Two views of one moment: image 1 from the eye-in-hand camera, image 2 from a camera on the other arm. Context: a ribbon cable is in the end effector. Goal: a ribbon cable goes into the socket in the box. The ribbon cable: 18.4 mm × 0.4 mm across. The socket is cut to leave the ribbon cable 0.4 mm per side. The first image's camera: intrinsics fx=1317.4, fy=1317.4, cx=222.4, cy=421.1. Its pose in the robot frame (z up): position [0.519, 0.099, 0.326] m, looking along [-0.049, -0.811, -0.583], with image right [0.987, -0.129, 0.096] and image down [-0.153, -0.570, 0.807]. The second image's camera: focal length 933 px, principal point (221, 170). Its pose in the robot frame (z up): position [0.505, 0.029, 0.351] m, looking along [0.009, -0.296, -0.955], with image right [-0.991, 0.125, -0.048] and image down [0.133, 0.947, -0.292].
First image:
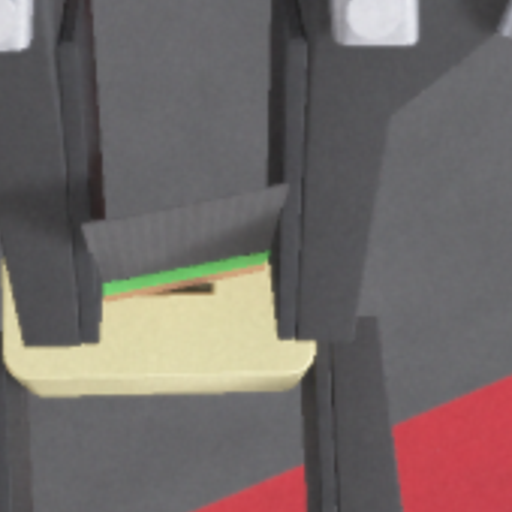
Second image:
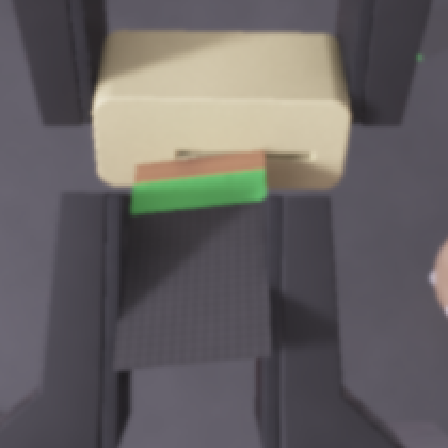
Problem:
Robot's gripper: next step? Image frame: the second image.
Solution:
Turn the ribbon cable 11° clockwise, as seen from its rear end. Move the ribbon cable 6.4 mm right. Then guide it straight in.
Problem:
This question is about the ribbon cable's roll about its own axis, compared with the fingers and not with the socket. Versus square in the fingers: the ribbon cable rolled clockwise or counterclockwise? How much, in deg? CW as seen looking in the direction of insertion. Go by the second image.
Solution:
Counterclockwise, 11°
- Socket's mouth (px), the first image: (128, 289)
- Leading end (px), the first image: (184, 285)
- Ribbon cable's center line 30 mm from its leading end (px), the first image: (185, 219)
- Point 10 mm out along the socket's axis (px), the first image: (123, 270)
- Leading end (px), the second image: (199, 158)
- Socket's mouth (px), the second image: (244, 156)
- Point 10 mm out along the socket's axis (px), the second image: (246, 206)
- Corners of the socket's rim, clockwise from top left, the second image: (177, 152), (312, 154), (311, 160), (177, 158)
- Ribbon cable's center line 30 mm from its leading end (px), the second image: (192, 328)
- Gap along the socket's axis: 0.2 mm
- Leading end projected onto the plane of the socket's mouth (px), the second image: (199, 157)
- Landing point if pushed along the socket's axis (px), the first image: (184, 285)
